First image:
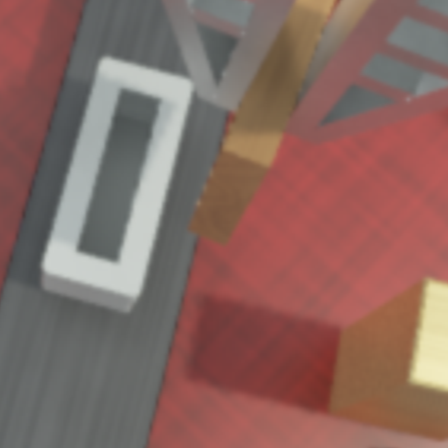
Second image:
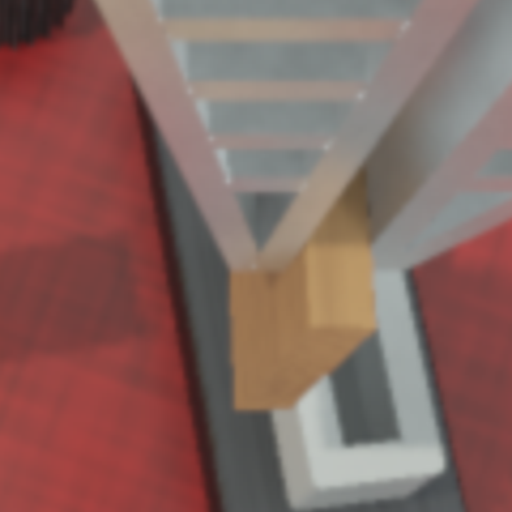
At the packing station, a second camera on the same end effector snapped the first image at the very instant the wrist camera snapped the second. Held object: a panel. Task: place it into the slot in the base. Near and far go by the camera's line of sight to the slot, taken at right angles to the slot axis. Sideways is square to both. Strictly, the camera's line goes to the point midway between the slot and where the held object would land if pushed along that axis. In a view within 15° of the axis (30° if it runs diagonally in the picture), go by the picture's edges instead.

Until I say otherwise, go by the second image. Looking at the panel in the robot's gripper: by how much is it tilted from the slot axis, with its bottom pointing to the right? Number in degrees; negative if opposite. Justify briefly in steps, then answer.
Bottom at (256, 281)
10 mm back along its center line: (273, 258)
If it were straight, that would be at (270, 255)
The difference has a component of 2.4 px to the right
At about 9.3 px/mm, that's 2.4 / 9.3 = 0.3 mm
Its top leans asin(0.3 / 10) = 2° that way, so its bottom points to the left
So: -2
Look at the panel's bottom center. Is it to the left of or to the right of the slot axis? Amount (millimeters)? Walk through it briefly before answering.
Bottom at (256, 281), slot at (348, 326)
Gap along the axis ≈ 28.8 mm
Pushed straight in, it lands at (221, 345)
Its miss has a component of 127.6 px to the left
Scale that way ≈ 7.83 px/mm
Offset = 127.6 / 7.83 = 16.3 mm
So: 16.3 mm left
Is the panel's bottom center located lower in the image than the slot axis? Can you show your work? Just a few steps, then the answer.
Bottom at (256, 281), slot at (348, 326)
Gap along the axis ≈ 28.8 mm
Pushed straight in, it lands at (221, 345)
Its miss has a component of 18.9 px toward the bottom of the picture
Scale that way ≈ 7.6 px/mm
Offset = 18.9 / 7.6 = 2.5 mm
So: yes
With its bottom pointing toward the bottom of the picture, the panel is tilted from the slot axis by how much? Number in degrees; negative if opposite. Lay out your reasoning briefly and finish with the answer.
Bottom at (256, 281)
10 mm back along its center line: (273, 258)
If it were straight, that would be at (270, 255)
The difference has a component of 2.7 px toward the bottom of the picture
At about 8.9 px/mm, that's 2.7 / 8.9 = 0.3 mm
Its top leans asin(0.3 / 10) = 2° that way, so its bottom points toward the top of the picture
So: -2
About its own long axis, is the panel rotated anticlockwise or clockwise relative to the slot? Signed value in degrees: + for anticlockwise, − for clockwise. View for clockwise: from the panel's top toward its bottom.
-8
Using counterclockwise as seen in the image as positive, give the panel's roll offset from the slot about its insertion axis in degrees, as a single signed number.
-8
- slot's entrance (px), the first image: (119, 173)
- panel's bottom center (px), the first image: (240, 152)
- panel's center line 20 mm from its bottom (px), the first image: (261, 108)
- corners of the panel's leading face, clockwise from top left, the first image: (254, 62), (292, 77), (225, 246), (186, 230)
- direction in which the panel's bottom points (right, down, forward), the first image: [0.01, 0.35, 0.94]
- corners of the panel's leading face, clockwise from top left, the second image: (224, 158), (276, 159), (290, 410), (235, 409)
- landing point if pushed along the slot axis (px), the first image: (213, 197)
